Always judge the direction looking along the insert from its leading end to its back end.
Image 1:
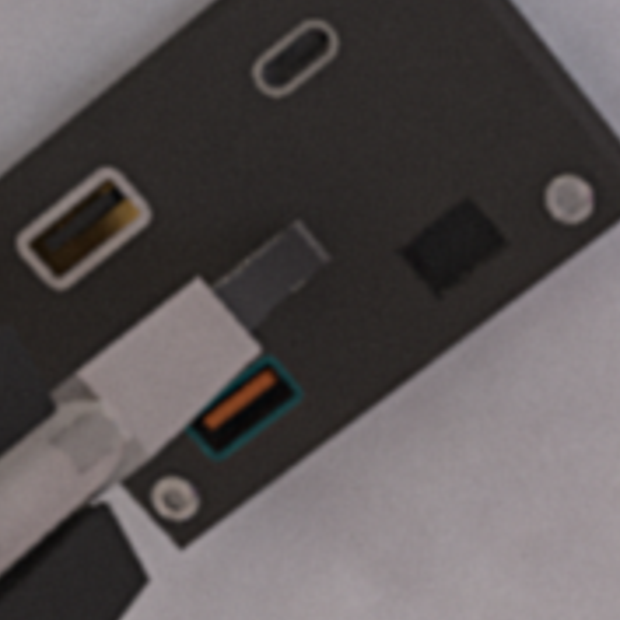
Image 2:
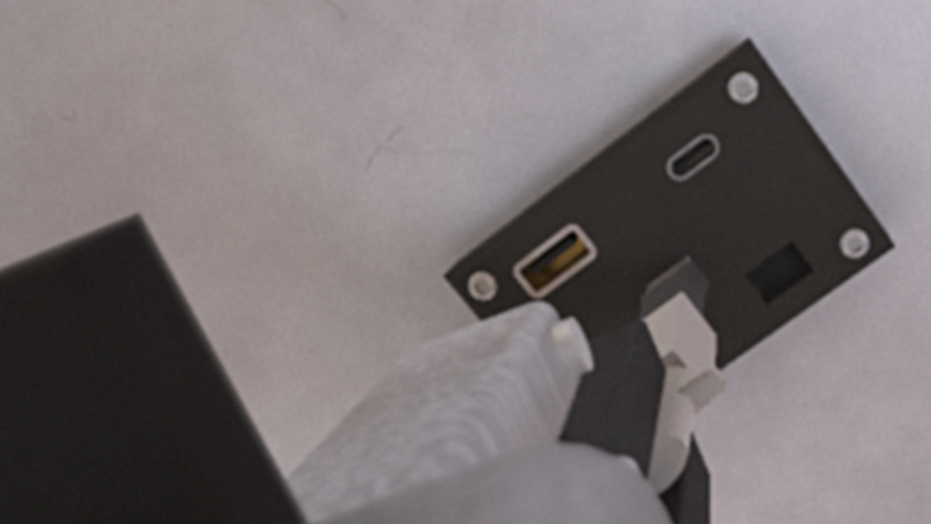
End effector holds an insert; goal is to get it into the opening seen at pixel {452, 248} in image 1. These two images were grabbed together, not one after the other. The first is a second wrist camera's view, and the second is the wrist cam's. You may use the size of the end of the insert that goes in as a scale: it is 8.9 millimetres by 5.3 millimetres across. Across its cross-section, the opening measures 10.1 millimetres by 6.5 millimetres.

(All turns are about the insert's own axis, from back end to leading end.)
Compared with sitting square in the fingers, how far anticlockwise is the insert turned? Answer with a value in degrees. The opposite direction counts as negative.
-15
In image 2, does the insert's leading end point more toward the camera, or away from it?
Away
